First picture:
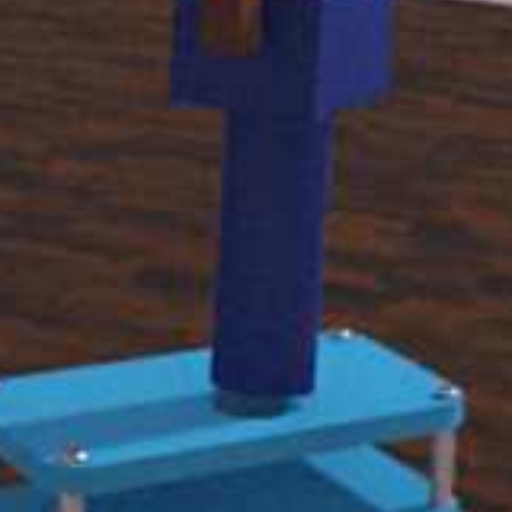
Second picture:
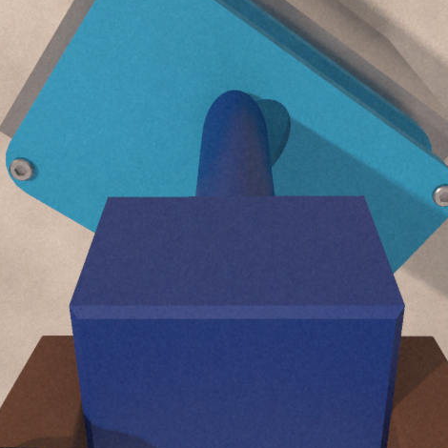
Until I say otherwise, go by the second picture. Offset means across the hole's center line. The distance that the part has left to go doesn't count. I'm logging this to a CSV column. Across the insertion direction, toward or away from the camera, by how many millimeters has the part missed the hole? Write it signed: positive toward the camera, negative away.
2.4

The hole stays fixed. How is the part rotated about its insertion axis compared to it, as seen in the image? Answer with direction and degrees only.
counterclockwise 36.0 degrees

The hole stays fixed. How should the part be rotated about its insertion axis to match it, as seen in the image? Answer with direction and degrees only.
clockwise 36.0 degrees

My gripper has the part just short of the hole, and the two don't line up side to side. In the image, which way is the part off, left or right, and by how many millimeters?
Left, 2.8 mm

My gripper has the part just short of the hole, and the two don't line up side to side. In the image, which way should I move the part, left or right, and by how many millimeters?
Right, 2.8 mm

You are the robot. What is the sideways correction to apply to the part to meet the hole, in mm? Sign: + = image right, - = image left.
+2.8 mm
